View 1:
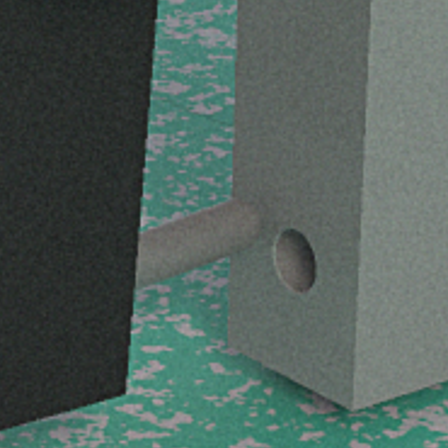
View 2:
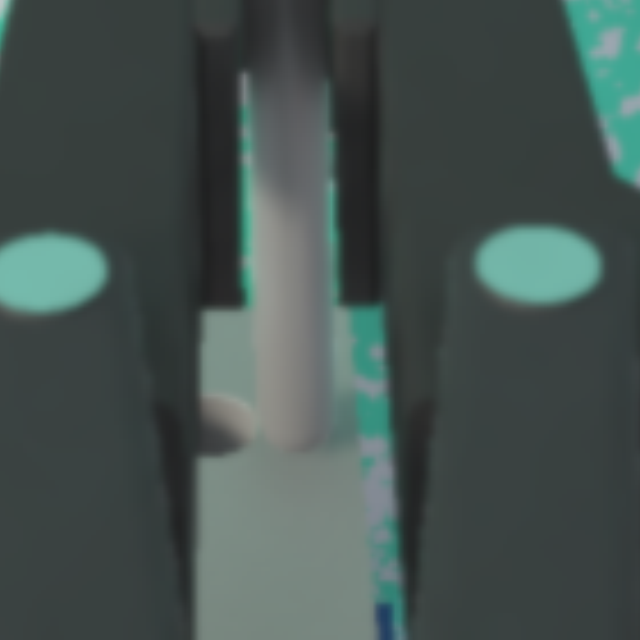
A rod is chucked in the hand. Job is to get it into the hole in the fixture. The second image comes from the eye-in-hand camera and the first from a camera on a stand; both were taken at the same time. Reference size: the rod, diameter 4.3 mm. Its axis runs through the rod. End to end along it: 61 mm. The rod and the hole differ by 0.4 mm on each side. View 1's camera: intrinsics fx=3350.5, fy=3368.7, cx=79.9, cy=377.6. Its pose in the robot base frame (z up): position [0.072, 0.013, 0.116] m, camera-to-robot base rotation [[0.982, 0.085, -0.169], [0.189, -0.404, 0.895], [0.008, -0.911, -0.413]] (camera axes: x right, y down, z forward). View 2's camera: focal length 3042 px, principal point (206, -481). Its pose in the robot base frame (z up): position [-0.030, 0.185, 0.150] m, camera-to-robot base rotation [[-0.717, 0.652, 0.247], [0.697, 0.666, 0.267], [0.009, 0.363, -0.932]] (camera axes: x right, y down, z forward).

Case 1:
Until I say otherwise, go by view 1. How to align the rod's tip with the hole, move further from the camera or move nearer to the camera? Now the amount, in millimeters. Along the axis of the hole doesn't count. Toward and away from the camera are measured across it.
Nearer, 3.2 mm

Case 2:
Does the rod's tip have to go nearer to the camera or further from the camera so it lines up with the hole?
Nearer

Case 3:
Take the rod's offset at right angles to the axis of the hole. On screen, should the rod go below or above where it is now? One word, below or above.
below

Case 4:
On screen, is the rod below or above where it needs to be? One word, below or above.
above

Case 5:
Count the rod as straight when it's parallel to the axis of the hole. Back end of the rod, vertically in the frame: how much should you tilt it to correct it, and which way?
3.8°, up

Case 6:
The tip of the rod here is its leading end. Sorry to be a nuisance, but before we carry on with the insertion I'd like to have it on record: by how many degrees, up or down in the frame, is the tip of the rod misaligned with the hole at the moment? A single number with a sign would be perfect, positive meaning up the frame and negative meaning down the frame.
+3.8°

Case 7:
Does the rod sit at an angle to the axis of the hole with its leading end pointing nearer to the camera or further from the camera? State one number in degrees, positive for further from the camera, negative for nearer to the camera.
-1.9

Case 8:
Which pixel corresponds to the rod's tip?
(255, 218)

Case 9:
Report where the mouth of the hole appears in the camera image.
(294, 261)

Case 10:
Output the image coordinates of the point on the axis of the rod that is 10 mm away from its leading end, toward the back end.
(159, 253)

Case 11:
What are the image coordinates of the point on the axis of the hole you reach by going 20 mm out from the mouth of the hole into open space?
(96, 318)

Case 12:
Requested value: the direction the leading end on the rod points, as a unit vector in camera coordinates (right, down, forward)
[0.80, -0.31, 0.52]

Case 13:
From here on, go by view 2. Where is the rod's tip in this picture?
(297, 445)

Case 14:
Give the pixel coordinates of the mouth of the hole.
(208, 425)

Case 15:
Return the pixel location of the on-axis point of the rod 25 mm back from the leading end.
(285, 25)

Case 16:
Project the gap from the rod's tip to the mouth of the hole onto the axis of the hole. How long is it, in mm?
0.2 mm

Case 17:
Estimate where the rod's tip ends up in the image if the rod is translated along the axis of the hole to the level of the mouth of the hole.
(297, 448)

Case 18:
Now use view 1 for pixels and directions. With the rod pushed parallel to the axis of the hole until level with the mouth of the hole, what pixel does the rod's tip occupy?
(257, 217)

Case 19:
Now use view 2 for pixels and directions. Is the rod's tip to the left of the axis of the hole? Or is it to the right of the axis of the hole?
Right

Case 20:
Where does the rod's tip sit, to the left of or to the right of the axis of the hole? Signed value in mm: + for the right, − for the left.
4.8
